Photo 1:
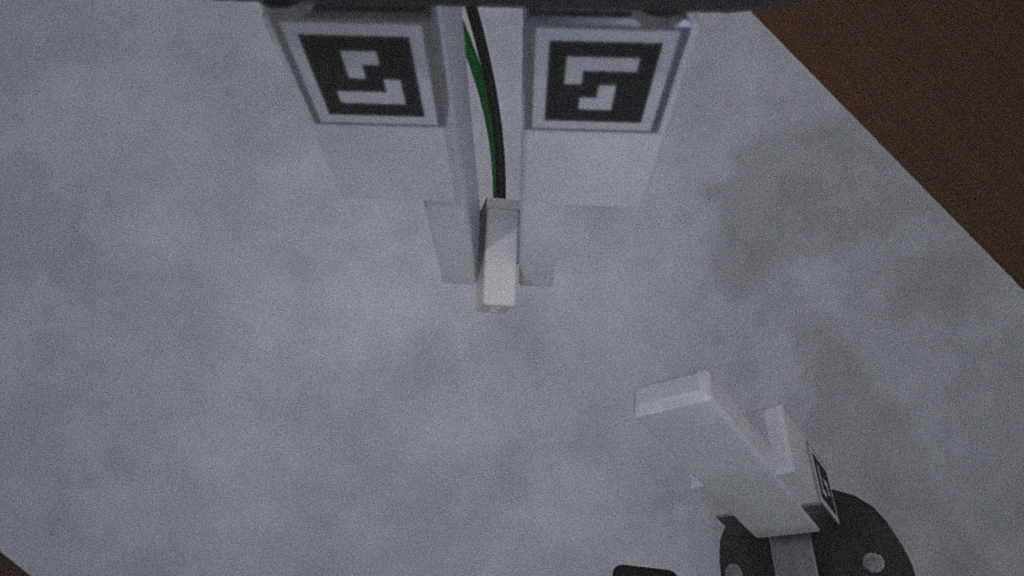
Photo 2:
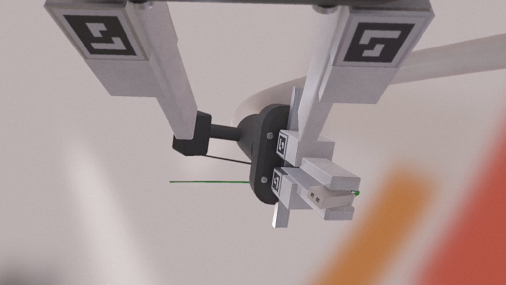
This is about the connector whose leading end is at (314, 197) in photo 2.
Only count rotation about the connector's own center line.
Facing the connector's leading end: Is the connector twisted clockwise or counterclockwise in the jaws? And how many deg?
Clockwise, 12 deg

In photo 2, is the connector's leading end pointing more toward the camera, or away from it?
Toward
